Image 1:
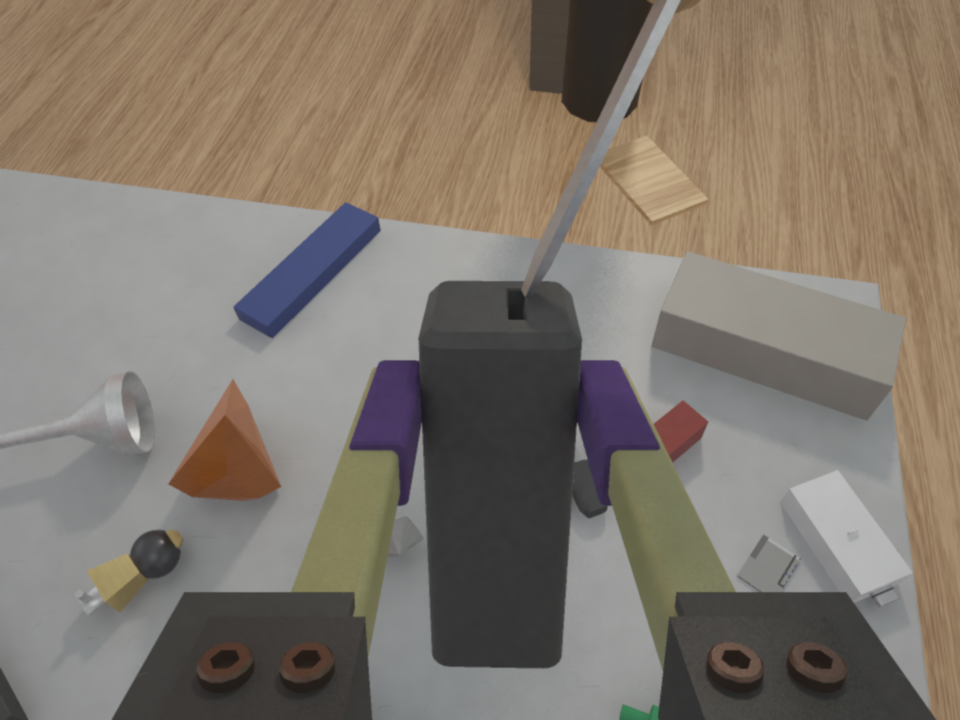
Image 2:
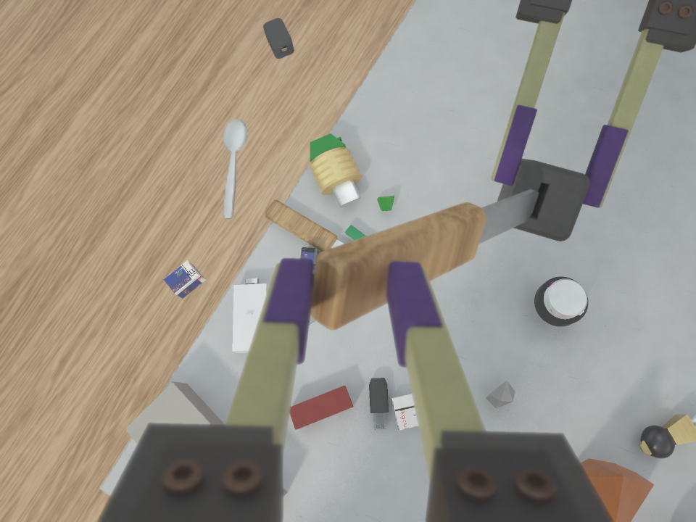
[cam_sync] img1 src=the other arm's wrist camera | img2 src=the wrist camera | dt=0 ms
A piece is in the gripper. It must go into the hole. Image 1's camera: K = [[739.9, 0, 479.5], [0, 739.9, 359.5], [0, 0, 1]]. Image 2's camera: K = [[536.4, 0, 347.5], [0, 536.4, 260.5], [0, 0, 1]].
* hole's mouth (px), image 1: (516, 303)
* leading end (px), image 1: (525, 294)
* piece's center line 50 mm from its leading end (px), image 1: (637, 62)
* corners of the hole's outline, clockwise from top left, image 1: (507, 288), (524, 288), (526, 319), (508, 318)
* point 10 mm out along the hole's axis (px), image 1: (517, 256)
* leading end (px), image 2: (534, 202)
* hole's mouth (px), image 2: (539, 201)
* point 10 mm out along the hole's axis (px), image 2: (541, 203)
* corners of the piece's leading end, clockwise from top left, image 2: (536, 192), (539, 192), (532, 213), (530, 212)
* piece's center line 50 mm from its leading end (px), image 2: (485, 224)
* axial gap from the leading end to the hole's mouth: 1.4 mm
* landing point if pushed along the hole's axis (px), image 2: (534, 202)
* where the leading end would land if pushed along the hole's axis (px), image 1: (525, 300)

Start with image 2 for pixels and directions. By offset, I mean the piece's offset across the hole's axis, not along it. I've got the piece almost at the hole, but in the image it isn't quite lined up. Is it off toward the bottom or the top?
bottom

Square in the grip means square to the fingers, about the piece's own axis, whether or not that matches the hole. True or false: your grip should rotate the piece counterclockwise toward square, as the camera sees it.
True

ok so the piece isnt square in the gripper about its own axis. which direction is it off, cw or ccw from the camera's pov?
cw

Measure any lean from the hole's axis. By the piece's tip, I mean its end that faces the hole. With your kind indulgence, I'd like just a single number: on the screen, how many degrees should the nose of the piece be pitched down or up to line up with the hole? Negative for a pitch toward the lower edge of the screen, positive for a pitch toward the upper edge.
-5.7°

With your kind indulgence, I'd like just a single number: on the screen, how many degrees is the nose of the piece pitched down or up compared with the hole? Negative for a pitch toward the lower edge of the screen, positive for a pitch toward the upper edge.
+5.7°

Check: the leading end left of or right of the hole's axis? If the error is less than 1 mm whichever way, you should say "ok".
left

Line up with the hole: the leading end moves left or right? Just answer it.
right

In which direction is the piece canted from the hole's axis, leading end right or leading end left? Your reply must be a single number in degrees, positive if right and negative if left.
27.5

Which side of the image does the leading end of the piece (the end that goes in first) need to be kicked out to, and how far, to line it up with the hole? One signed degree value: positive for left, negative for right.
27.5°
